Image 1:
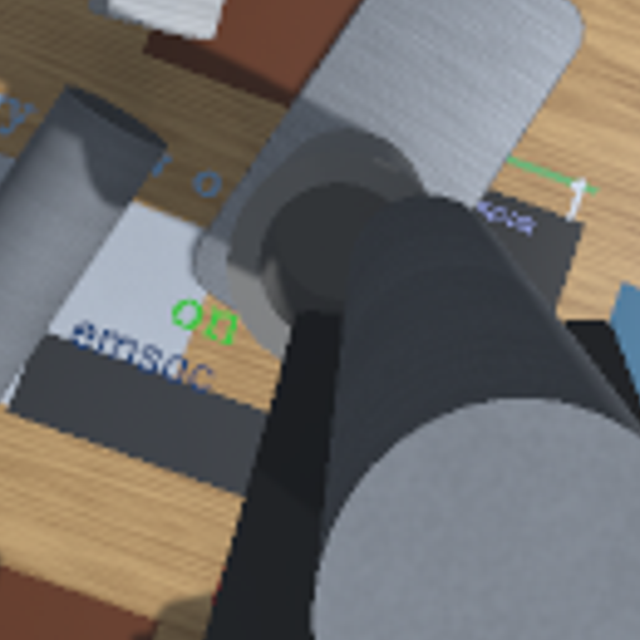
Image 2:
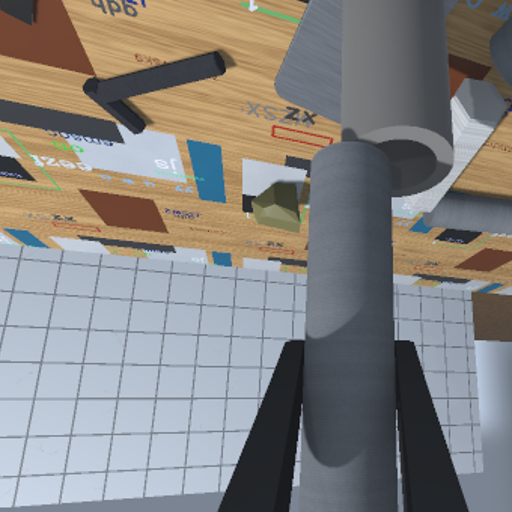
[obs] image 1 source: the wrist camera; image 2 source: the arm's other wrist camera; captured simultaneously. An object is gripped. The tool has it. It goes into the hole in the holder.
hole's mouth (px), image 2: (396, 167)

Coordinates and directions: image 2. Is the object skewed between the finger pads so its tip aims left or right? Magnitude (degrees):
0°

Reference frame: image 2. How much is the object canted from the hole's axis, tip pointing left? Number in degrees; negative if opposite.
0
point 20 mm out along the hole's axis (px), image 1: (334, 284)
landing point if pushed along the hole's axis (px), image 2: (351, 165)
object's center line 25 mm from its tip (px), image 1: (435, 303)

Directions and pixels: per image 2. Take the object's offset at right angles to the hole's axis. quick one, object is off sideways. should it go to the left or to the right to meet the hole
to the right

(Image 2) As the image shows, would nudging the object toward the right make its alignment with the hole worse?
No
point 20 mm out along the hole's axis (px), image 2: (397, 224)
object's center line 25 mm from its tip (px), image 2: (350, 243)
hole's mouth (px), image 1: (337, 261)
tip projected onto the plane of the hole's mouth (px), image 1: (426, 271)
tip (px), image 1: (426, 272)
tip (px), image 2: (351, 168)
